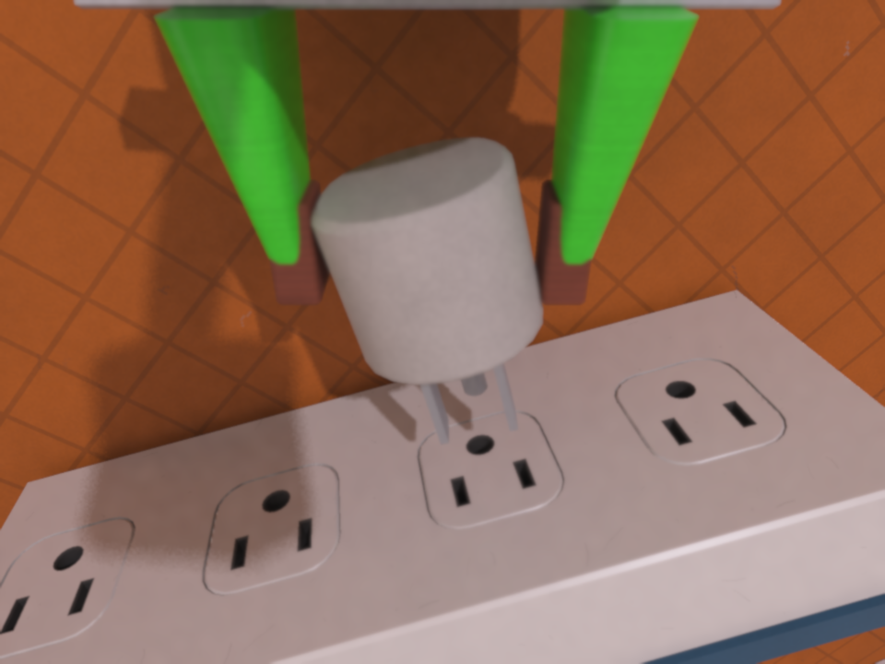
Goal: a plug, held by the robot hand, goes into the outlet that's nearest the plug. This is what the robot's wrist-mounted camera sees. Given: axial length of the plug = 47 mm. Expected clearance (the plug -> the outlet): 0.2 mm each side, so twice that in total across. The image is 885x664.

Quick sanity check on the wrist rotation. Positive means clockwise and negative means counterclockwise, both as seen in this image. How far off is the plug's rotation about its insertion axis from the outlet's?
10°
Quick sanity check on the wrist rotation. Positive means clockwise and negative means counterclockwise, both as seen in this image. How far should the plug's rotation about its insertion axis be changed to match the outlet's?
-10°
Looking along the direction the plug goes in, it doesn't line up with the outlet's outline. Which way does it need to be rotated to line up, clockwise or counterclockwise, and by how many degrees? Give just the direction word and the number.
counterclockwise 10
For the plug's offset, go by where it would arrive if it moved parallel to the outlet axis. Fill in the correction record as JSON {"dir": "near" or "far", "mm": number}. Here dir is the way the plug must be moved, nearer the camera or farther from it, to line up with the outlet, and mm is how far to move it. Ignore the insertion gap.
{"dir": "near", "mm": 1.8}
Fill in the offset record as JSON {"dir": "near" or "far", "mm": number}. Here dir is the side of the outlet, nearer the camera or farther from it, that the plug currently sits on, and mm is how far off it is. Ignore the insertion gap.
{"dir": "far", "mm": 1.8}
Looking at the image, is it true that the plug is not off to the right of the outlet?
No
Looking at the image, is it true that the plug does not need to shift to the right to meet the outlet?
Yes
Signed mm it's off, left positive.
-0.8 mm
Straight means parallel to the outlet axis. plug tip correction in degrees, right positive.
-2
